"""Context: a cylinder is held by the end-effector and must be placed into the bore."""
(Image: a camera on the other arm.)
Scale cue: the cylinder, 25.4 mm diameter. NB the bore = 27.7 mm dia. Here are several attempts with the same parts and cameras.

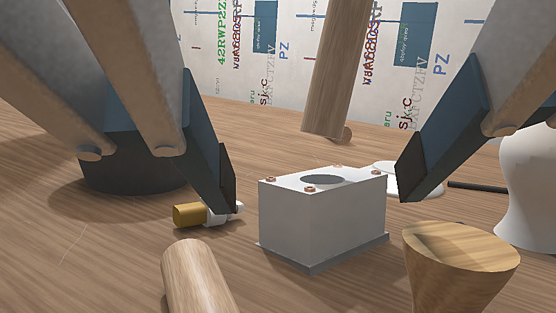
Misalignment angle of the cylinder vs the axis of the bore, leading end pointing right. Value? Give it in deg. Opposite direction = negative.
-12.0
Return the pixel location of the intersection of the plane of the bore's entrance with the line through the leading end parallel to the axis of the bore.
(319, 177)

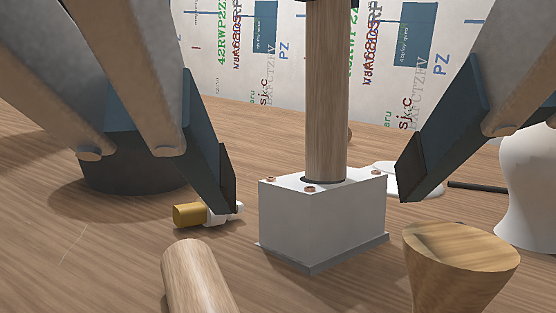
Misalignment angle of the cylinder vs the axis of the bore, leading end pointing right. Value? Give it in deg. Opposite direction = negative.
0.4
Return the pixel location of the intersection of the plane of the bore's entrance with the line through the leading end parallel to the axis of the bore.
(325, 178)

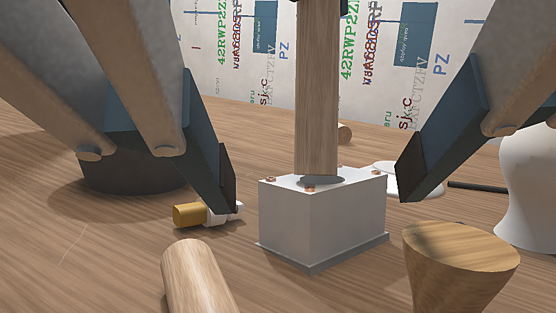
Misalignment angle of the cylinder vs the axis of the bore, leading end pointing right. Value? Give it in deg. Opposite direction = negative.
0.0
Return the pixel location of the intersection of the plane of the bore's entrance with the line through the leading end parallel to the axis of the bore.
(315, 182)

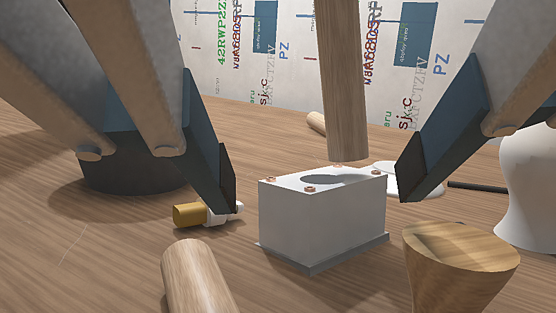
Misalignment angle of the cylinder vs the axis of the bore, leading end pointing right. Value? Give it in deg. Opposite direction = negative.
6.5
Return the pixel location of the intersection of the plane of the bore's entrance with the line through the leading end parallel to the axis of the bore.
(347, 175)

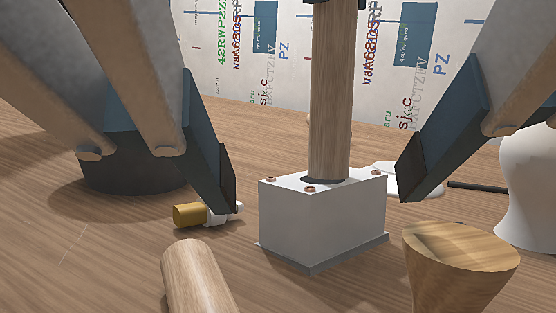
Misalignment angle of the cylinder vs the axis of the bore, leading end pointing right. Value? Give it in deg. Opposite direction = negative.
-1.1
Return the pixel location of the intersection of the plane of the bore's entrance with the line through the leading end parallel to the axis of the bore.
(327, 177)

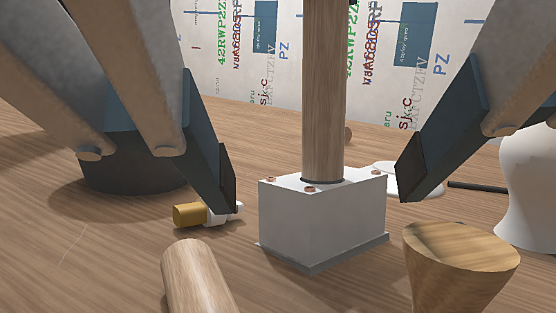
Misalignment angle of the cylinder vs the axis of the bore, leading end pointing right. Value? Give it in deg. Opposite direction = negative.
0.0
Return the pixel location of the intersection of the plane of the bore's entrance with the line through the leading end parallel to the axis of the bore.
(322, 179)

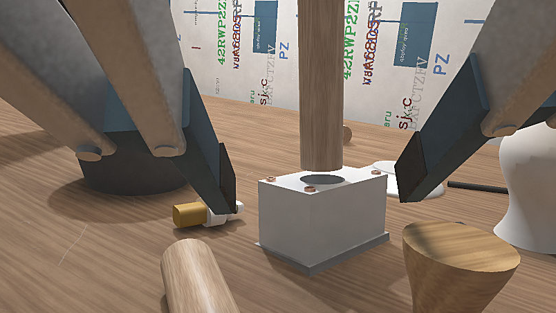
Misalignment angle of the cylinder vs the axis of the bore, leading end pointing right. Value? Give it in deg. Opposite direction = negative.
1.2
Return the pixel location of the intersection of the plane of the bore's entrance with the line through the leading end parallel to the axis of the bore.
(321, 179)

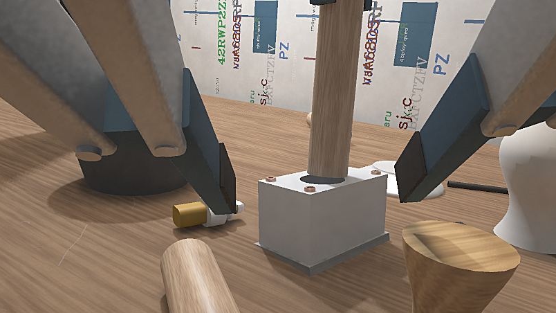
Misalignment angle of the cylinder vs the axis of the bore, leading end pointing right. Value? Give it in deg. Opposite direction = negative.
-3.5
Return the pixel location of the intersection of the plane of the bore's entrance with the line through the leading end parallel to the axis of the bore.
(327, 176)
